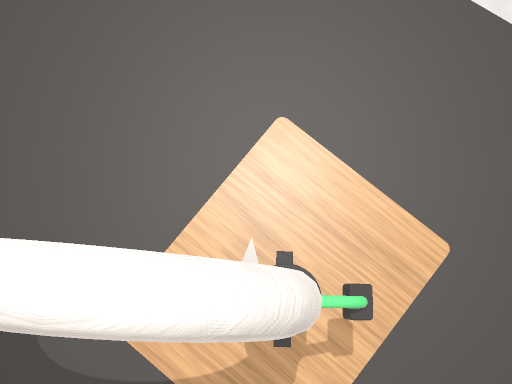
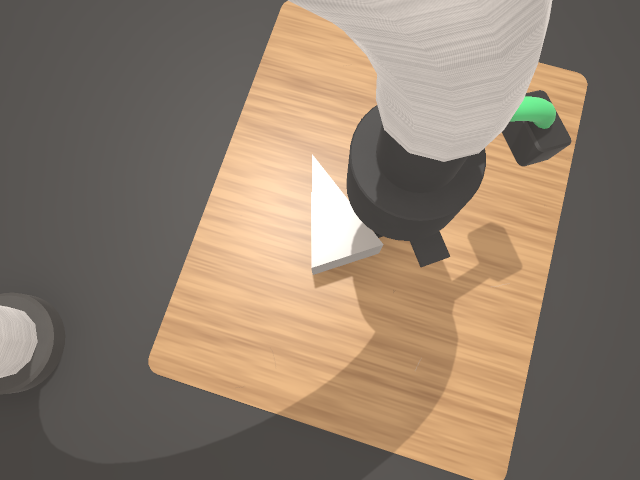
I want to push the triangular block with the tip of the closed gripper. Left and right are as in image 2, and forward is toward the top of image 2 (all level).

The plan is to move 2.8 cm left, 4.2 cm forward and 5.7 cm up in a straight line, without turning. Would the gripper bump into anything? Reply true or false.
false
